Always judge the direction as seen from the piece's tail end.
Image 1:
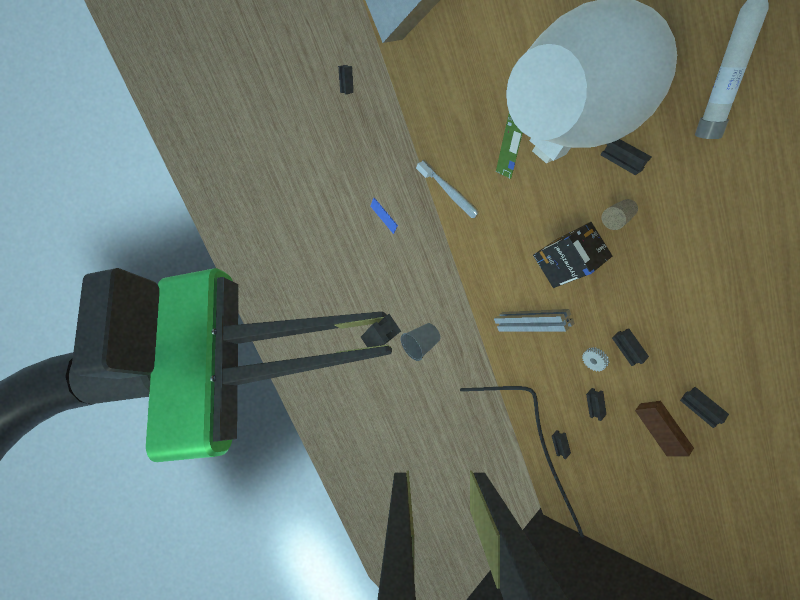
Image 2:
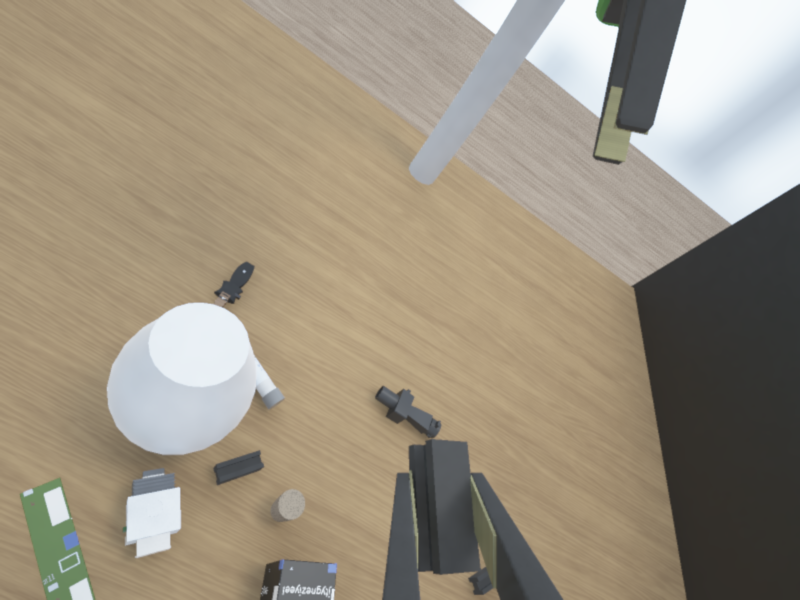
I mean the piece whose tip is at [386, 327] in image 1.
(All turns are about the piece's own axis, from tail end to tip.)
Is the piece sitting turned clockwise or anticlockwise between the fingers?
Clockwise
